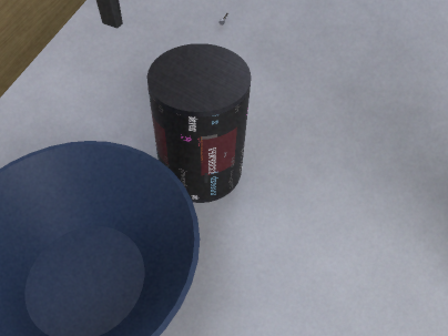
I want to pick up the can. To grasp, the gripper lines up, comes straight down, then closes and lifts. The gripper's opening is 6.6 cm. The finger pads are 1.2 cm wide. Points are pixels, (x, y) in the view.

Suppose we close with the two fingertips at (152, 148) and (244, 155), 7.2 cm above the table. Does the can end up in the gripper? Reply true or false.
false
